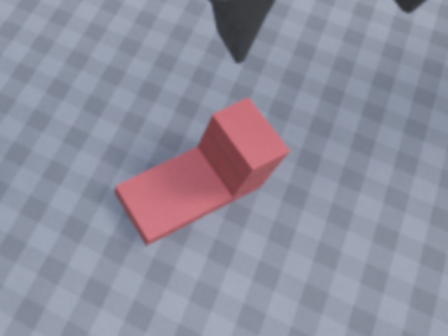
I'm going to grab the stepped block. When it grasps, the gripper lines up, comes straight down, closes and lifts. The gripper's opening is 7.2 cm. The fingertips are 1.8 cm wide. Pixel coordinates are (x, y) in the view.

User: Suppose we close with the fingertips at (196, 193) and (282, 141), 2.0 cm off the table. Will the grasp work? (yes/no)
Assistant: yes
